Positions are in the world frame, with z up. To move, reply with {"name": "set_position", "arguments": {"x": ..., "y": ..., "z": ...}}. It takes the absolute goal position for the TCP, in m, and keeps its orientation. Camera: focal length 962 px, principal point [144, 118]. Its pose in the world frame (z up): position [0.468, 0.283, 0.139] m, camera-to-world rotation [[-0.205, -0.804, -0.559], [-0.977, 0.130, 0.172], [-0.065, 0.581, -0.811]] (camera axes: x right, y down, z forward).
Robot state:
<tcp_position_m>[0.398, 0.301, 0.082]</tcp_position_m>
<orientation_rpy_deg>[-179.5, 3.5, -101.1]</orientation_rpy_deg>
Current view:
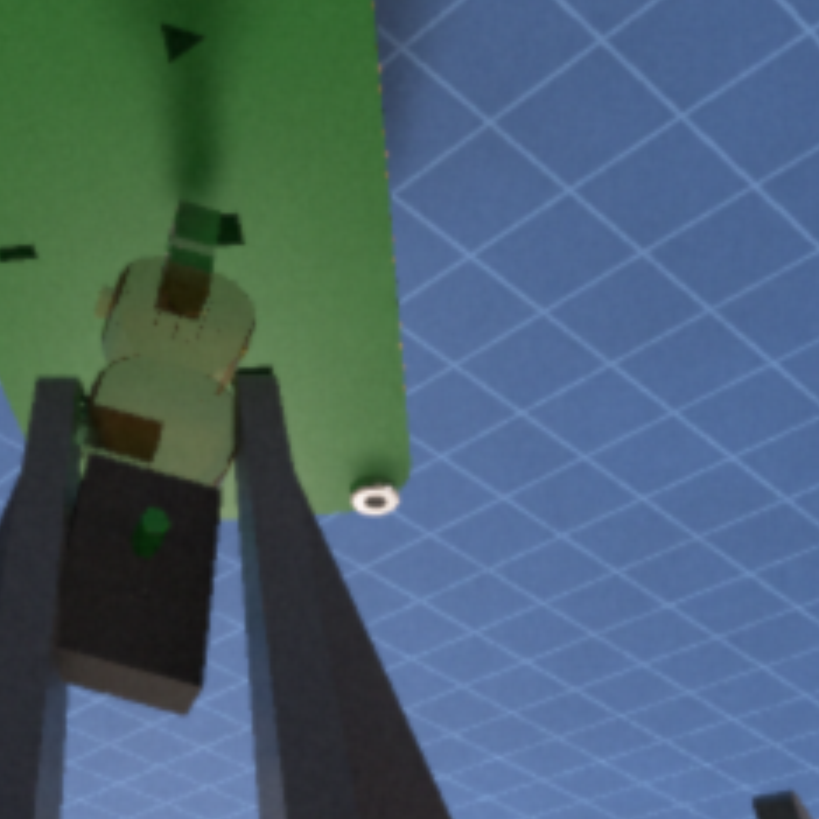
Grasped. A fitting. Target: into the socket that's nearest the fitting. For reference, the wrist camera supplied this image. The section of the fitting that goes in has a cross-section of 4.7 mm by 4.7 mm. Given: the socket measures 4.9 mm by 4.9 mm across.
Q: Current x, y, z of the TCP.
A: [0.398, 0.301, 0.082]
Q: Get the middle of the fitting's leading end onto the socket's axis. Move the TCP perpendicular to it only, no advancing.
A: {"name": "set_position", "arguments": {"x": 0.394, "y": 0.299, "z": 0.082}}
